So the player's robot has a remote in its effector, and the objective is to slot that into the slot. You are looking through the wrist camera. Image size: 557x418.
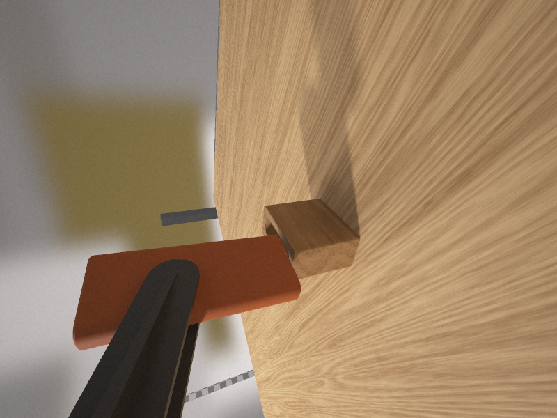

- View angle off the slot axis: 71°

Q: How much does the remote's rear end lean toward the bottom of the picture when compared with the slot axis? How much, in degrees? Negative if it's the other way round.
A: -3

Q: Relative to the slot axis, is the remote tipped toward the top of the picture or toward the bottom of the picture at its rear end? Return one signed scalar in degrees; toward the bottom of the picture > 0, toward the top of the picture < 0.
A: -3

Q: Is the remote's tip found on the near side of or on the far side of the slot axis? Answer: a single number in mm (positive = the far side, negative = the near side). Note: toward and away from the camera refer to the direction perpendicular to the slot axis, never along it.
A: -22

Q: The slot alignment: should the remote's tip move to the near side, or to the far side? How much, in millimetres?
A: 22 mm to the far side
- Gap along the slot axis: 5 mm
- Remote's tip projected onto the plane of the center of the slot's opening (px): (293, 263)

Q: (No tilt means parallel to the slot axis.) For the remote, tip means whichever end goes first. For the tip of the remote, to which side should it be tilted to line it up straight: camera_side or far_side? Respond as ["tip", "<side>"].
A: ["tip", "camera_side"]

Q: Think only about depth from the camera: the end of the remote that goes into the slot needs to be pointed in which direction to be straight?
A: Toward the camera

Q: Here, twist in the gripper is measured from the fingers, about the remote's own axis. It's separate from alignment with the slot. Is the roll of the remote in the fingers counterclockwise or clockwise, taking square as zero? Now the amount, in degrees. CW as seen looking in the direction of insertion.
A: 9° clockwise

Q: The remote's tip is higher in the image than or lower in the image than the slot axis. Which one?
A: Lower

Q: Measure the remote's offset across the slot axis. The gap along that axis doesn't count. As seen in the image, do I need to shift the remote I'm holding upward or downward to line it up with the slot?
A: upward
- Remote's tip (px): (285, 264)
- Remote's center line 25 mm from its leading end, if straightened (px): (243, 274)

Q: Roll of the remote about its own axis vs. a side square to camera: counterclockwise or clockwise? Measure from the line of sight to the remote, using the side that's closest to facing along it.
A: Counterclockwise
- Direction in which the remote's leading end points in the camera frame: [0.91, -0.06, 0.40]
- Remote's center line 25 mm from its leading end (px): (243, 271)

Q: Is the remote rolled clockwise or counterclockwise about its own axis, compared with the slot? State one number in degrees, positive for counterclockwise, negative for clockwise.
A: -9
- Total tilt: 4°
